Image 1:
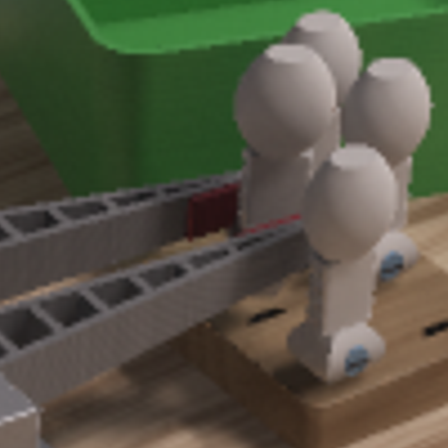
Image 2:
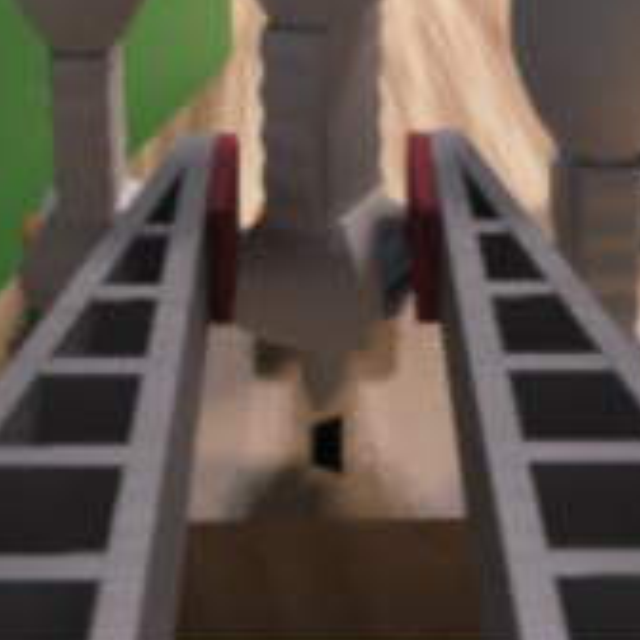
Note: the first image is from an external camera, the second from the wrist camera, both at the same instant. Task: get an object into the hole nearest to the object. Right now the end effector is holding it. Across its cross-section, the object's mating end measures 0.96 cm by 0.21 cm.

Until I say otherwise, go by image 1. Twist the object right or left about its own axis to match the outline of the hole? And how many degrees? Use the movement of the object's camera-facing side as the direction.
right, 25 degrees
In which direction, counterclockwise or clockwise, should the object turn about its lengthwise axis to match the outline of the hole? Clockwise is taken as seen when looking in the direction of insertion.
counterclockwise
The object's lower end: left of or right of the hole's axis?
left
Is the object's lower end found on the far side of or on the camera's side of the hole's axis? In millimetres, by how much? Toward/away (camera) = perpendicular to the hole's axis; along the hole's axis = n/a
camera's side, 0.8 mm
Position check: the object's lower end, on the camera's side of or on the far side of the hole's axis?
camera's side
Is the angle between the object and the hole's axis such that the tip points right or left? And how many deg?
left, 2 degrees
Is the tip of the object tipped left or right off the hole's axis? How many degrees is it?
left, 2 degrees
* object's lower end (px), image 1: (262,296)
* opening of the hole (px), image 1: (264,315)
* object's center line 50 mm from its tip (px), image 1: (284,109)
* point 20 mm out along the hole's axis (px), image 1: (270,244)
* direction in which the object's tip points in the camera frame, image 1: [-0.04, 0.79, 0.61]
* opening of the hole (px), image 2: (326,444)
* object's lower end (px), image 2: (326,398)
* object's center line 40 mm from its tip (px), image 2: (321,6)
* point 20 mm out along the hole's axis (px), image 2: (324,262)
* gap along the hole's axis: 6.0 mm
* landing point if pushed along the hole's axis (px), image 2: (327,451)
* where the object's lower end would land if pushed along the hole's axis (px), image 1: (260,317)
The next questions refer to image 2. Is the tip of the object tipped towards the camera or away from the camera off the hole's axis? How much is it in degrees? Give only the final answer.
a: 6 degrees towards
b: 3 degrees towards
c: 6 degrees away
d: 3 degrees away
b
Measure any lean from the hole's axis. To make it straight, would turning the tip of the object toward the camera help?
No
